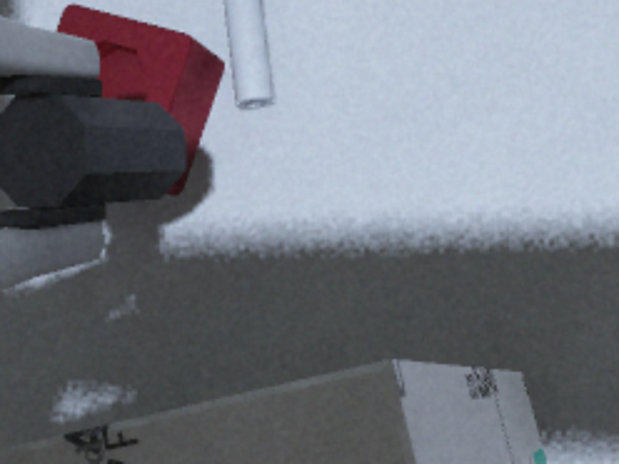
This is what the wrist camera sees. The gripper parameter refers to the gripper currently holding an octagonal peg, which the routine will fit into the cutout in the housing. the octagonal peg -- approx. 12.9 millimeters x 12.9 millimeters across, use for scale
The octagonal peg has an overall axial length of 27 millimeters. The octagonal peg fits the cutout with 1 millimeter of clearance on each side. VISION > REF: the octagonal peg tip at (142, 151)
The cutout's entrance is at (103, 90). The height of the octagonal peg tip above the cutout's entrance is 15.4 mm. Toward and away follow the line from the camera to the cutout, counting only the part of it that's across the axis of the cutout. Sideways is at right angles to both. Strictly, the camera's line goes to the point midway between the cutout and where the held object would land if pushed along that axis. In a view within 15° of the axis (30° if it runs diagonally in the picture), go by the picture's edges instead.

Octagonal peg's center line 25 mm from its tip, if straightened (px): (54, 111)
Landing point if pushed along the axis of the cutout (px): (184, 170)
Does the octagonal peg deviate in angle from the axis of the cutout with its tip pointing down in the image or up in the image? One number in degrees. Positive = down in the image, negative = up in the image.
-11
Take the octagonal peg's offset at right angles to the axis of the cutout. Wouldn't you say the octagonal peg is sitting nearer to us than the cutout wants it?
Yes
